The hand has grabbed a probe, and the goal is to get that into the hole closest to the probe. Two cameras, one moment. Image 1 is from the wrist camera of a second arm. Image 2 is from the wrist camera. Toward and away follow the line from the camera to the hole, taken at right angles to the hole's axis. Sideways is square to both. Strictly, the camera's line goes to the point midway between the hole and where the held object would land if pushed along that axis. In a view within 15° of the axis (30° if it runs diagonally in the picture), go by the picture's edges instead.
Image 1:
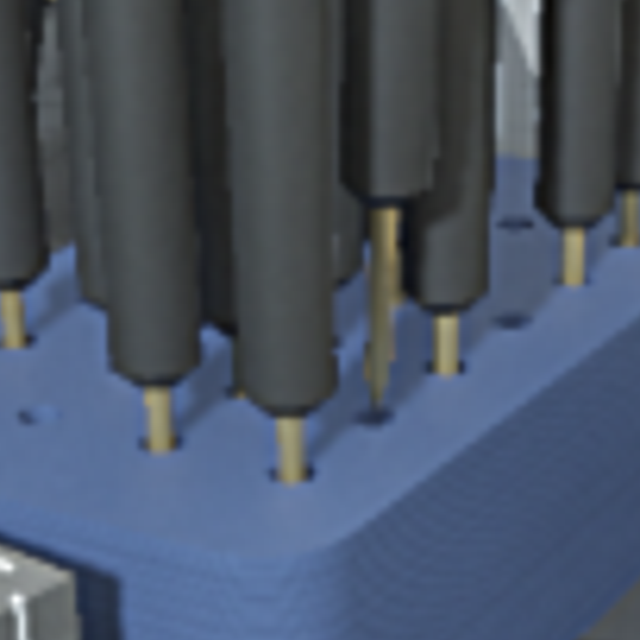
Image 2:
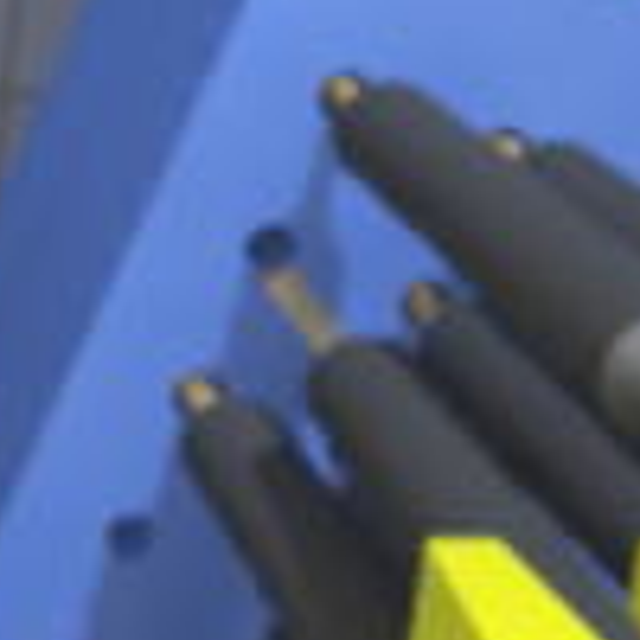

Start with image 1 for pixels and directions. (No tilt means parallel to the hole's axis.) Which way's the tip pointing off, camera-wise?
Away from the camera.

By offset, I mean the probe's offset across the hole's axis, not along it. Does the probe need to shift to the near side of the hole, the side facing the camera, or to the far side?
near

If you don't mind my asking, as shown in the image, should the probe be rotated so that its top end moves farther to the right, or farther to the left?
Its top end should move 3° farther to the left.

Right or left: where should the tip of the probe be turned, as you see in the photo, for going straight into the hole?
right
